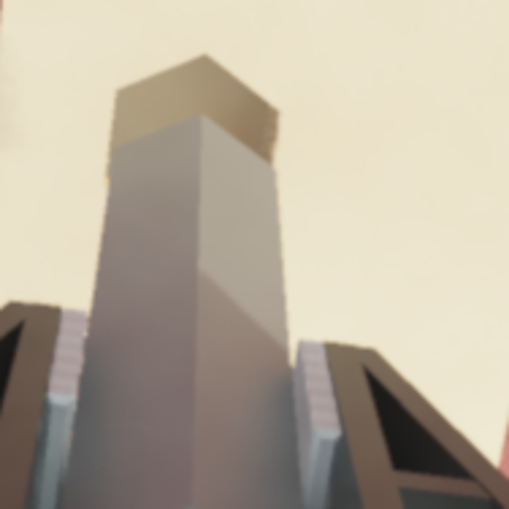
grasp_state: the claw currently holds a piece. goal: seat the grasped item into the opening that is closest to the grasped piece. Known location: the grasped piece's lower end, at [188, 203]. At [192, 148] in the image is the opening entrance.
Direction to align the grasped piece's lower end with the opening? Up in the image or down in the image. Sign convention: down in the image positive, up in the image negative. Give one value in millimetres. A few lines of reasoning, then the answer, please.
Tip at [188, 203], opening at [192, 148]
Gap along the axis ≈ 12.0 mm
Pushed straight in, it lands at [188, 170]
Its miss has a component of 21.8 px down in the image
Scale that way ≈ 10.55 px/mm
Offset = 21.8 / 10.55 = 2.1 mm
Answer: -2.1
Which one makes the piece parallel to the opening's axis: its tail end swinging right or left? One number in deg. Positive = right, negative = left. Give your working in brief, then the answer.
Tip at [188, 203]
50 mm back along its center line: [177, 484]
If it were straight, that would be at [190, 401]
The difference has a component of 12.6 px left
At about 15.68 px/mm, that's 12.6 / 15.68 = 0.8 mm
Its tail end leans asin(0.8 / 50) = 1° that way, so its tip points right
Answer: 1
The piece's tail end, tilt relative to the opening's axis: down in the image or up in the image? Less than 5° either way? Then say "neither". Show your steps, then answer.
Tip at [188, 203]
50 mm back along its center line: [177, 484]
If it were straight, that would be at [190, 401]
The difference has a component of 84.2 px down in the image
At about 14.58 px/mm, that's 84.2 / 14.58 = 5.8 mm
Its tail end leans asin(5.8 / 50) = 7° that way, so its tip points up in the image
Answer: down
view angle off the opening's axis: 13°
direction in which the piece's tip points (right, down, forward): [0.02, -0.46, 0.89]
